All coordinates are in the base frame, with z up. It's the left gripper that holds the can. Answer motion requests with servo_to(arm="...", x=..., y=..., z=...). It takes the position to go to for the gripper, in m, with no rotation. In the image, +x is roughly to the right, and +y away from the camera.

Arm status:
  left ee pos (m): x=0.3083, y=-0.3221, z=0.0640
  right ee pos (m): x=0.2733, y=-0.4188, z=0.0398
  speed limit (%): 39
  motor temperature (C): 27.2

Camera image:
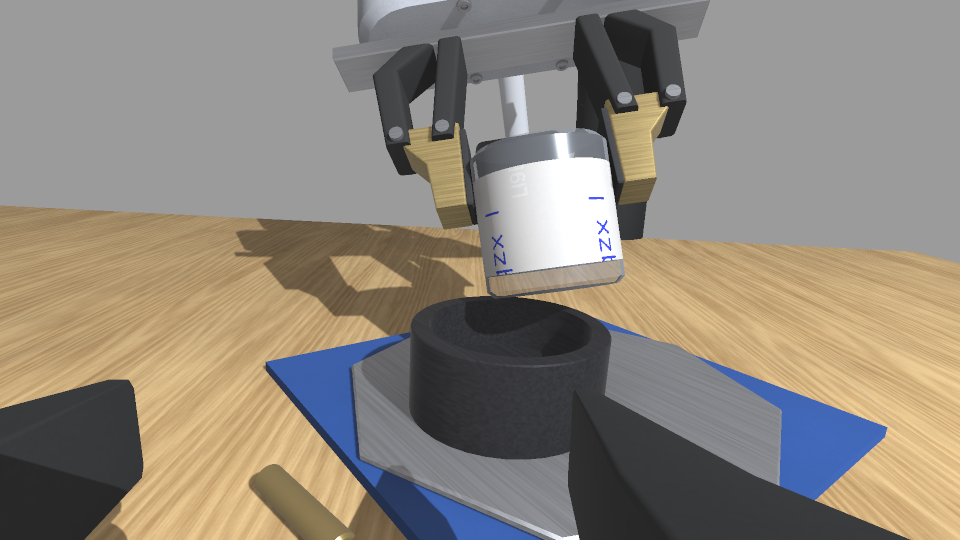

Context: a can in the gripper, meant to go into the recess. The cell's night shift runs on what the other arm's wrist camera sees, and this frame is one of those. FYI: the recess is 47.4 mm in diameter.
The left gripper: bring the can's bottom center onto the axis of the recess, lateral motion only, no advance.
servo_to(arm="left", x=0.2939, y=-0.3388, z=0.0640)
